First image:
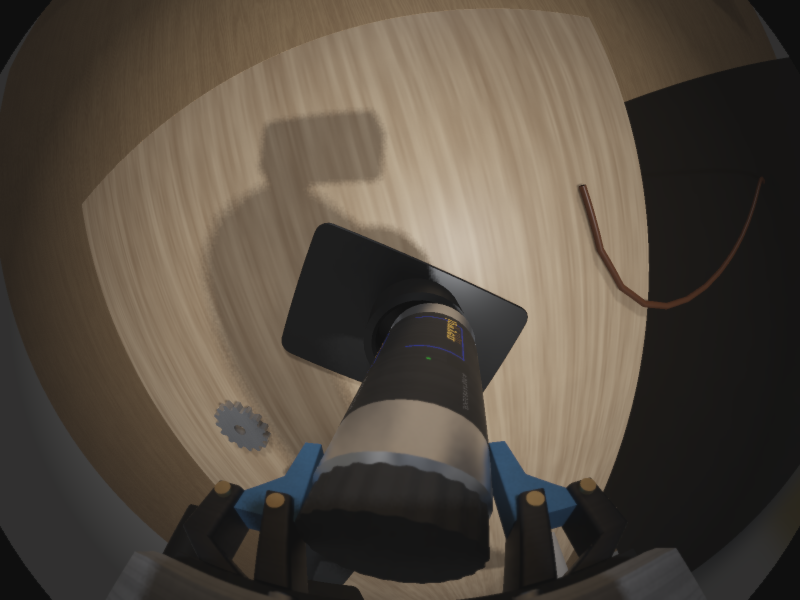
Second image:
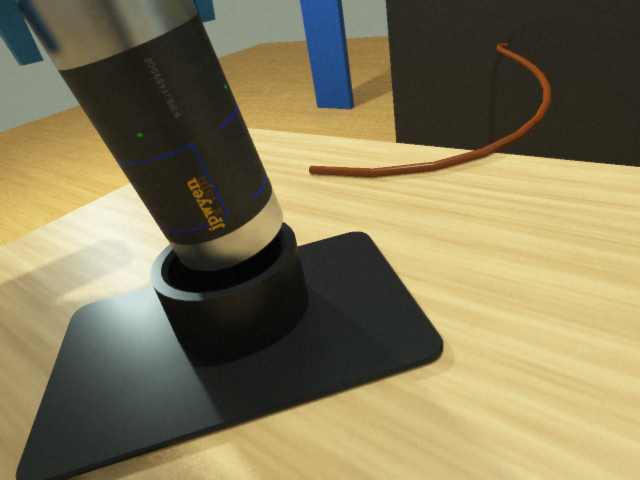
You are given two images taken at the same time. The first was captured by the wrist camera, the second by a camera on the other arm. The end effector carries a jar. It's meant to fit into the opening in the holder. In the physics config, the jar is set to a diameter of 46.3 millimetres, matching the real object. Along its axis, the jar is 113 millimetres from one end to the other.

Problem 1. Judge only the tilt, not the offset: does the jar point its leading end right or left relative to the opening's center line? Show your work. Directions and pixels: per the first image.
Leading end at (431, 343)
50 mm back along its center line: (421, 399)
If it were straight, that would be at (443, 401)
The difference has a component of 21.0 px left
At about 2.63 px/mm, that's 21.0 / 2.63 = 8.0 mm
Its back end leans asin(8.0 / 50) = 9° that way, so its leading end points right
Final answer: right

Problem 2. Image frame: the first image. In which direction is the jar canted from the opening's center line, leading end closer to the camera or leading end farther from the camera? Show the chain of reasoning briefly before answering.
If it were straight, the jar would be seen about 27° from end-on
It's seen about 26° from end-on
Its back end leans 27 - 26 = 1° closer to the camera, so its leading end points farther from the camera
Final answer: farther

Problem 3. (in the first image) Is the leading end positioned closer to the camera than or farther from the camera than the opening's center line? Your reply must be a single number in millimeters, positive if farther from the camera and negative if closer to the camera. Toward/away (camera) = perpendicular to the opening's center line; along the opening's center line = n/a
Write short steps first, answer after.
The first image: leading end at (431, 343), opening at (418, 344)
The second image: leading end at (232, 235), opening at (223, 252)
Let g be the gap along the axis, d the offset away from the first image's camera, and s the offset to the right in the first image
s ≈ 7.3 mm
In the first image it looks -0.2 mm out along the axis: 0.46 g + 0.89 d - 0.04 s = -0.2
In the second image it looks 5.6 mm out along the axis: 0.87 g - 0.44 d + 0.23 s = 5.6
Solving: g = 3.6 mm, d = -1.8 mm
Final answer: -1.8

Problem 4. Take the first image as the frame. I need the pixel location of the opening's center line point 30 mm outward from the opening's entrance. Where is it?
(421, 374)

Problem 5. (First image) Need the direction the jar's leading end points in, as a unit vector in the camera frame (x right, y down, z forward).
[0.17, -0.30, 0.94]

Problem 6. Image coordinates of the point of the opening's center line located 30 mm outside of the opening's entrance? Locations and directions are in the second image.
(202, 186)

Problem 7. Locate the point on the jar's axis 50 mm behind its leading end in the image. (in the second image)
(175, 127)

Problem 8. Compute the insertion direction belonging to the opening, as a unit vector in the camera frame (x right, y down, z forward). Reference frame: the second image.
[0.16, 0.84, 0.52]

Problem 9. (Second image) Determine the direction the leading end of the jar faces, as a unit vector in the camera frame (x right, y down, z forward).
[0.29, 0.76, 0.58]

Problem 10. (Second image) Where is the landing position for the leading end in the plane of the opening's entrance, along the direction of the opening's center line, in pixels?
(235, 242)

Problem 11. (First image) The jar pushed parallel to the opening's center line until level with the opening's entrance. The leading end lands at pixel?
(431, 340)
